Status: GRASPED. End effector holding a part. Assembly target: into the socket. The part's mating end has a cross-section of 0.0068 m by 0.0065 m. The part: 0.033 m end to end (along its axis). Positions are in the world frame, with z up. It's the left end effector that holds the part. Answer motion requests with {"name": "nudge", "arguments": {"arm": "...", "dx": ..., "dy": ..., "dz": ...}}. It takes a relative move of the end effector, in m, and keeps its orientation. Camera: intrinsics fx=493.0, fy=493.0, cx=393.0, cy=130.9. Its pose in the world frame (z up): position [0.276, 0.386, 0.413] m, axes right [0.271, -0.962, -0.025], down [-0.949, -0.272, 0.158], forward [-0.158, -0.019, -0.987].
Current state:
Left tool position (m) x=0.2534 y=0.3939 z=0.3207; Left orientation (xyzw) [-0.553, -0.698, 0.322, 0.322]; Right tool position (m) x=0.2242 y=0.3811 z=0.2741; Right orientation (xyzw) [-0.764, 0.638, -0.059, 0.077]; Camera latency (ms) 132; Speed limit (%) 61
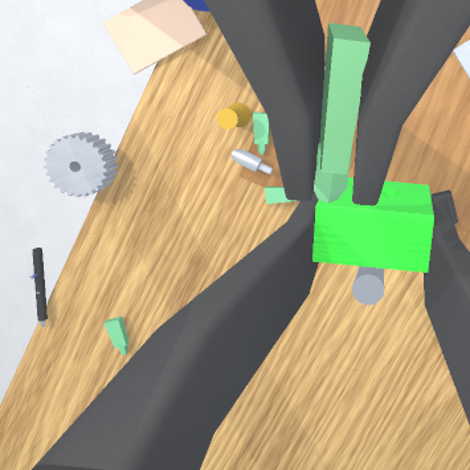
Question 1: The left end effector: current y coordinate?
0.3939 m
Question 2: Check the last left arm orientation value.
[-0.553, -0.698, 0.322, 0.322]
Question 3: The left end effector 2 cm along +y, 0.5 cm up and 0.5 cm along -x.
{"name": "nudge", "arguments": {"arm": "left", "dx": -0.0050, "dy": 0.0200, "dz": 0.0050}}
